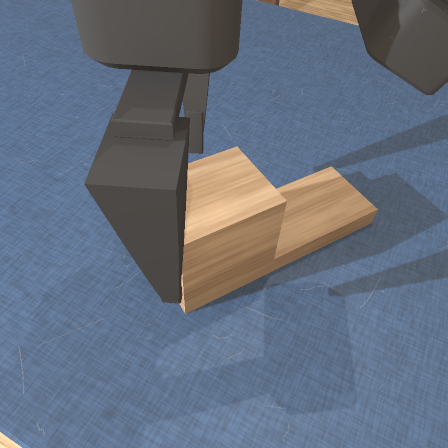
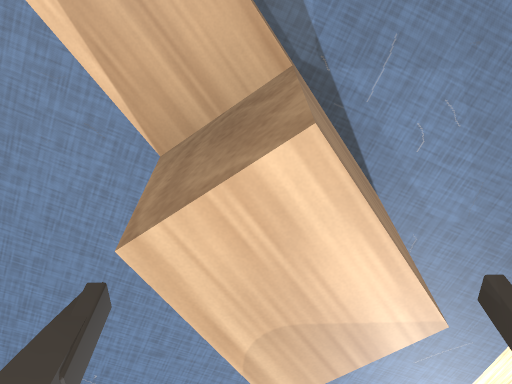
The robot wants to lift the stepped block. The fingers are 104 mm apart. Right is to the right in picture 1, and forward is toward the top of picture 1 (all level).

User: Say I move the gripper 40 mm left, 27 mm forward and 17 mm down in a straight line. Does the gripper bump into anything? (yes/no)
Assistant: no
